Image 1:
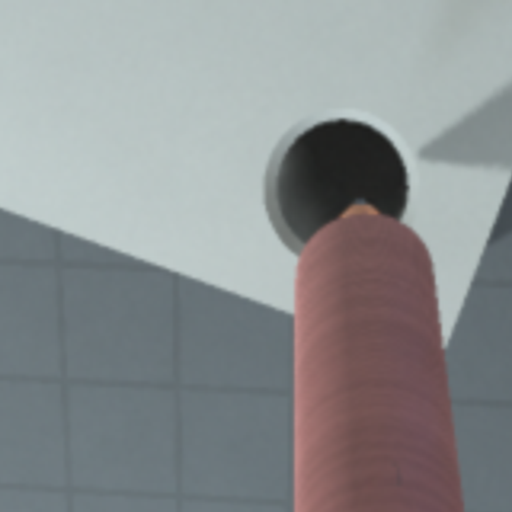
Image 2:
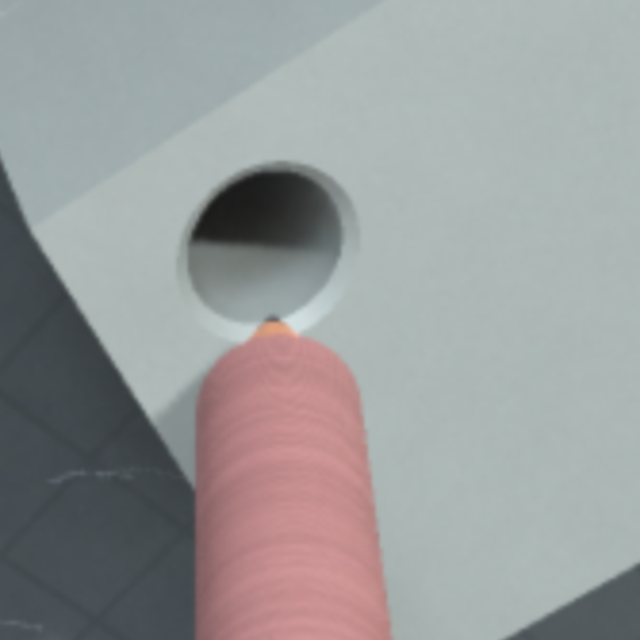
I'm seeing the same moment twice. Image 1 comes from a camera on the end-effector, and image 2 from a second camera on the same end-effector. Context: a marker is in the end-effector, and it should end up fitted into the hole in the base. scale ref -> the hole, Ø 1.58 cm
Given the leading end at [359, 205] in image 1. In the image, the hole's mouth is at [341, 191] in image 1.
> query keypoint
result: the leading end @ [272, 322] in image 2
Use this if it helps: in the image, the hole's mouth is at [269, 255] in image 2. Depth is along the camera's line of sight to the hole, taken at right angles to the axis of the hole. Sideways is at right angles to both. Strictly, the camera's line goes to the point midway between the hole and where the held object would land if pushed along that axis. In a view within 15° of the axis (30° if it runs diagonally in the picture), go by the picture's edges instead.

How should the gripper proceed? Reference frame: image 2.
Swing the marker's tail end 10 degrees to the right and 10 degrees further from the camera, pivoting on its leading end. Shift the marker 2.8 mm to the right and 1.1 mm nearer to the camera. Then guide it straight in.
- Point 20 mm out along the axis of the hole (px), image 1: [322, 229]
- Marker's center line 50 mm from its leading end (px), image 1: [374, 440]
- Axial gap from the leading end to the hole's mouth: 8.6 mm
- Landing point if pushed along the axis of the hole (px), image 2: [249, 280]
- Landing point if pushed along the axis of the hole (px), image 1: [366, 189]

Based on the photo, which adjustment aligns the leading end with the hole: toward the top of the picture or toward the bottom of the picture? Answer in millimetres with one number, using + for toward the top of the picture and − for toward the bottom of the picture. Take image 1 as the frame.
-0.3
